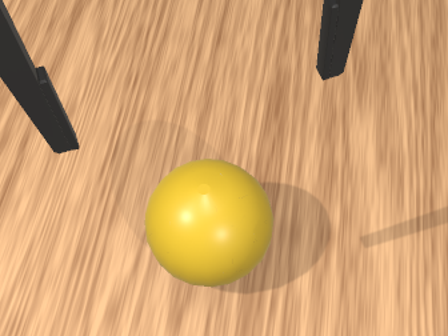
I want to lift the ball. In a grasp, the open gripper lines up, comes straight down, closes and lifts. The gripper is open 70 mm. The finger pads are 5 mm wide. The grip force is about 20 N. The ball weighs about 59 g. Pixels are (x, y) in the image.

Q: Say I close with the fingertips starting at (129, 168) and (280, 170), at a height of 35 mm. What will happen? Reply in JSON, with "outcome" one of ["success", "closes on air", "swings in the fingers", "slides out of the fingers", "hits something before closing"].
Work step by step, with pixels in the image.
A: Way in: clear.
The fingers overlap it by 12 mm from their tips.
They meet a corner or a slope.
That's too steep for friction to hold.
Answer: {"outcome": "slides out of the fingers"}
